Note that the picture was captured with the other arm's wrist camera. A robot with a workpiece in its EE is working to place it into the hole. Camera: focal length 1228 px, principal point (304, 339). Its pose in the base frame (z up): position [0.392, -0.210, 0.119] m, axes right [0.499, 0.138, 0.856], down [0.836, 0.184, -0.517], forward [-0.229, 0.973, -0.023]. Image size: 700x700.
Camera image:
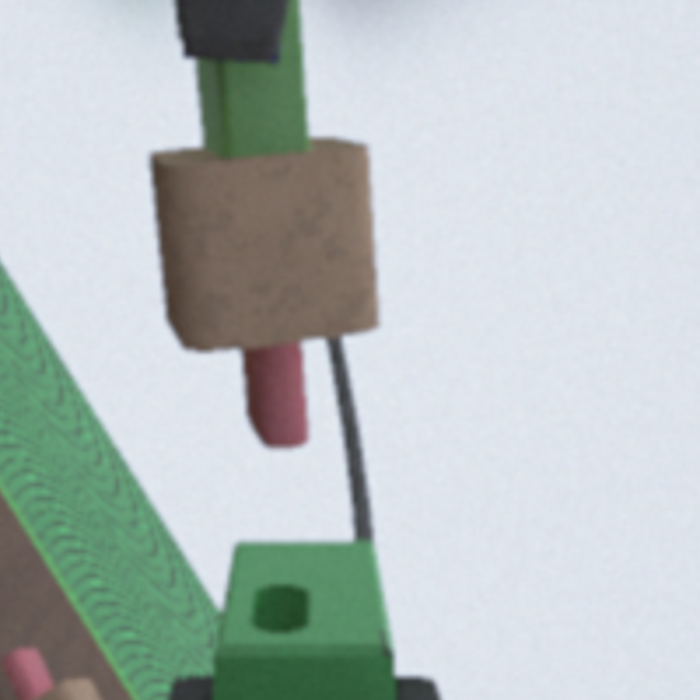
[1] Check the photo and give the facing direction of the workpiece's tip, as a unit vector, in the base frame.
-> [0.79, 0.42, -0.44]

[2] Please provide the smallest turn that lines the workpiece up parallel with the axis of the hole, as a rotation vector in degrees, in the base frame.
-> [-4, 3, -4]

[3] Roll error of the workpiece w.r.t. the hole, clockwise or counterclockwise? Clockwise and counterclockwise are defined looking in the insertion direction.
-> Counterclockwise

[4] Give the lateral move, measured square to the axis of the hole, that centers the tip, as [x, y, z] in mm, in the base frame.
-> [-0.6, 2.0, 0.4]

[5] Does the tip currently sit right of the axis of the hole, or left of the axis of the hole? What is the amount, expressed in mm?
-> Left, 0.3 mm

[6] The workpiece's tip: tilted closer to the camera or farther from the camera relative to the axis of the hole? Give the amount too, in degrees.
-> Farther, 5 deg

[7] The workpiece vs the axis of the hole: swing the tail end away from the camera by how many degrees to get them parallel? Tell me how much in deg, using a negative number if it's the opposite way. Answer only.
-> 5

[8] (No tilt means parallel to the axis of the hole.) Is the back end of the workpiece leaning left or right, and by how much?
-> Left, 4°

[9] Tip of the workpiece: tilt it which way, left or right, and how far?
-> 4° to the left

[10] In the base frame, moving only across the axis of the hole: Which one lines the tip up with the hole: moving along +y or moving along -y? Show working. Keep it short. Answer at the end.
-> Move right ≈ 0.3 mm, along [0.49, 0.16, 0.86]
Move farther from the camera ≈ 2.1 mm, along [-0.36, 0.93, 0.03]
y: 0.3 × 0.16 + 2.1 × 0.93 = 2.0 mm
Answer: +y

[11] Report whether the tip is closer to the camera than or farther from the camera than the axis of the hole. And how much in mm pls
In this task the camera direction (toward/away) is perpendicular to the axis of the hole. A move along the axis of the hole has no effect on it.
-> Closer, 2.1 mm

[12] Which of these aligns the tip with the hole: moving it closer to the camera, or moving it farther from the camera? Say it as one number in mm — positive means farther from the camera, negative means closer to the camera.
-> 2.1

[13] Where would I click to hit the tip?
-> (277, 431)

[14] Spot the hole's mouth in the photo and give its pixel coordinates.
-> (280, 607)

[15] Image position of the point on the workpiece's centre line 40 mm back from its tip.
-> (246, 67)

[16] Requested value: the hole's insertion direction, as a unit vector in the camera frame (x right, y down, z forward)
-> [0.00, 0.99, 0.15]

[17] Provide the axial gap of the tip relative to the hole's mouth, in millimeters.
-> 21.4 mm

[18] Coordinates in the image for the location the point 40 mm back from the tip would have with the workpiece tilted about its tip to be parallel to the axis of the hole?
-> (276, 66)

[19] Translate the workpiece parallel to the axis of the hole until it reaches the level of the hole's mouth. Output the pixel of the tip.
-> (278, 614)
